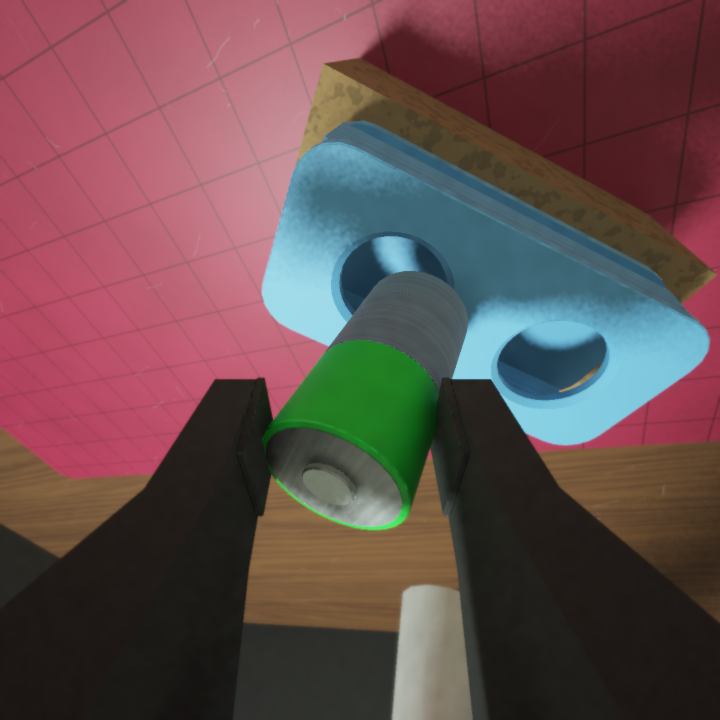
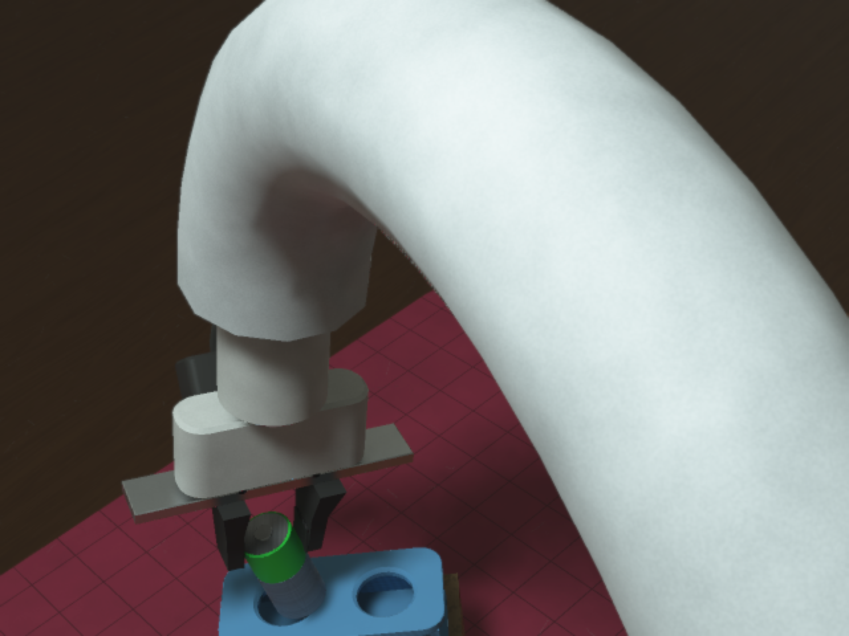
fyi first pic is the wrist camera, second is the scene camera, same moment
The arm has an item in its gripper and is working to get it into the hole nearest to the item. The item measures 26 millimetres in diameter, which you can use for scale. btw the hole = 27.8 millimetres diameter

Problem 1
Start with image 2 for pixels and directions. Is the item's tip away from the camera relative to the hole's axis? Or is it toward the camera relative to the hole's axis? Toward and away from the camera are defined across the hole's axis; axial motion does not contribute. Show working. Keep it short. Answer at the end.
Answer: Image 2: tip at (300, 596), hole at (285, 600)
Image 1: tip at (415, 318), hole at (391, 292)
Let g be the gap along the axis, d the offset away from image 2's camera, and s the offset to the right in image 2
s ≈ 7.5 mm
In image 2 it looks 0.2 mm out along the axis: 0.66 g + 0.75 d - 0.01 s = 0.2
In image 1 it looks 4.9 mm out along the axis: 0.5 g - 0.87 d + 0.02 s = 4.9
Solving: g = 4.0 mm, d = -3.2 mm
Answer: toward

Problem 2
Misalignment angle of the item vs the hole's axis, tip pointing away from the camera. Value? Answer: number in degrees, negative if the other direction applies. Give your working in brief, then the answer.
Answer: Tip at (300, 596)
50 mm back along its center line: (263, 533)
If it were straight, that would be at (284, 524)
The difference has a component of 2.6 px toward the camera
At about 1.57 px/mm, that's 2.6 / 1.57 = 1.7 mm
Its rear end leans asin(1.7 / 50) = 2° that way, so its tip points away from the camera
Answer: 2

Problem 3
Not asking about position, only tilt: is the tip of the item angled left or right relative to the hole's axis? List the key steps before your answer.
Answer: Tip at (300, 596)
50 mm back along its center line: (263, 533)
If it were straight, that would be at (284, 524)
The difference has a component of 21.7 px left
At about 2.21 px/mm, that's 21.7 / 2.21 = 9.8 mm
Its rear end leans asin(9.8 / 50) = 11° that way, so its tip points right
Answer: right
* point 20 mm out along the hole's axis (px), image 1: (380, 338)
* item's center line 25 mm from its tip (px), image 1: (382, 381)
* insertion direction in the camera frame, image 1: [0.18, -0.63, 0.76]
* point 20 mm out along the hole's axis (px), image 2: (278, 572)
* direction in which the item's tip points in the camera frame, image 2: [0.29, 0.70, 0.65]
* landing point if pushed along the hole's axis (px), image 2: (301, 601)
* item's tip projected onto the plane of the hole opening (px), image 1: (416, 310)
